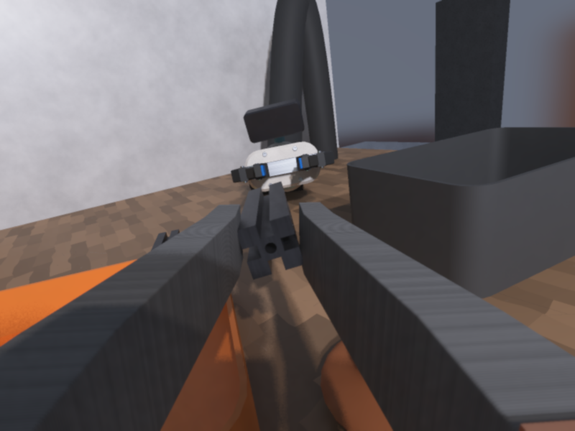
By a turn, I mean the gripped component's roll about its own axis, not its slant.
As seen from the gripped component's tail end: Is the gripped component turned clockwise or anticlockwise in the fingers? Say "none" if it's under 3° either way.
anticlockwise
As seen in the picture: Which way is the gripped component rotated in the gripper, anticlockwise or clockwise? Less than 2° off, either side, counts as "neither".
anticlockwise
